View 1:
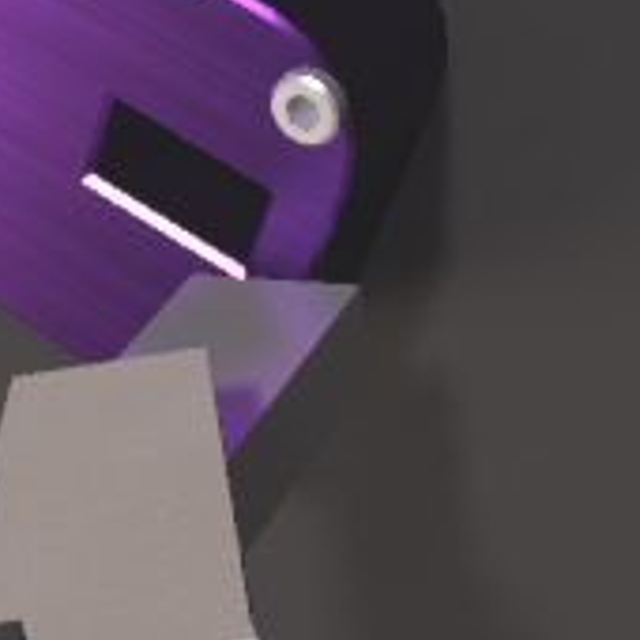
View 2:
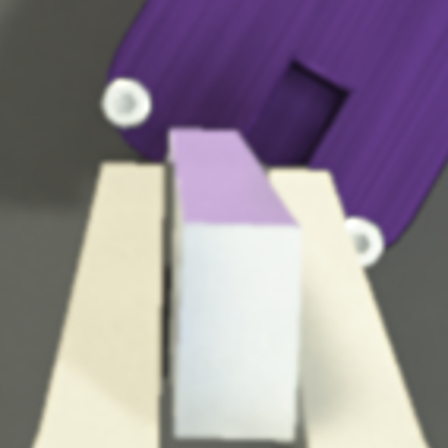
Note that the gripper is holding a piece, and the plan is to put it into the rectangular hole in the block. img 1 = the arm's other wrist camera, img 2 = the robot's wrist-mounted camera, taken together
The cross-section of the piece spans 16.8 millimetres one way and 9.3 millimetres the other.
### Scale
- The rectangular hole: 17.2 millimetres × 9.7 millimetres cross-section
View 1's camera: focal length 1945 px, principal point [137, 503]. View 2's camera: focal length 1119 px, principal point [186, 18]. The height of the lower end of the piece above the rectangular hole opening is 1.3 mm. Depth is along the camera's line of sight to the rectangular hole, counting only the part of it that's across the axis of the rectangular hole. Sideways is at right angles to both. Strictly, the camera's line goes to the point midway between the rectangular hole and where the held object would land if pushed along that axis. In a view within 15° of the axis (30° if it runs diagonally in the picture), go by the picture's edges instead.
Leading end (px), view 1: [281, 324]
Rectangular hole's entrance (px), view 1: [175, 186]
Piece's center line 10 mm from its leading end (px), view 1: [237, 379]
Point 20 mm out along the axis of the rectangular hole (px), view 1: [56, 300]
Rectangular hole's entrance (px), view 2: [292, 126]
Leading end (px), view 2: [201, 189]
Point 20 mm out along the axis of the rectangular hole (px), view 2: [304, 125]
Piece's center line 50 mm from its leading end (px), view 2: [222, 272]
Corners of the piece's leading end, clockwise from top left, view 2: [170, 129], [236, 132], [231, 249], [165, 247]
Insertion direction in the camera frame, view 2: [0.02, 0.10, 0.99]
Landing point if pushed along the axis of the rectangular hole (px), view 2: [201, 189]
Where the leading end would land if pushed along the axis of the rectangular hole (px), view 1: [288, 317]

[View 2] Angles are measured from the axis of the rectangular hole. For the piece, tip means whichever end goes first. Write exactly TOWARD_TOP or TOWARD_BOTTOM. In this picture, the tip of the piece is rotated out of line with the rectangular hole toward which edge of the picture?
TOWARD_TOP

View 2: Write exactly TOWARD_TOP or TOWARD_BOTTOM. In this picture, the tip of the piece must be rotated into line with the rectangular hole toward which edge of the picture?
TOWARD_BOTTOM

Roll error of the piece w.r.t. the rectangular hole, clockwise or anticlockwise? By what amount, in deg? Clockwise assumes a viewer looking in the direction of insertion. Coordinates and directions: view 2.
Anticlockwise, 29°

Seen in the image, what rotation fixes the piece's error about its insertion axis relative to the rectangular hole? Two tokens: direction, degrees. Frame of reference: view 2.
clockwise 29

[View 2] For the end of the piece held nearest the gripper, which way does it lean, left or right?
right

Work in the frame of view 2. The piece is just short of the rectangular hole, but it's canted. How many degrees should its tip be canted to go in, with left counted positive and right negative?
-3°

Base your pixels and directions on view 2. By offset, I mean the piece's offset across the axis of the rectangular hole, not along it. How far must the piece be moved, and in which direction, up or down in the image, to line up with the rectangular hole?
9.0 mm up
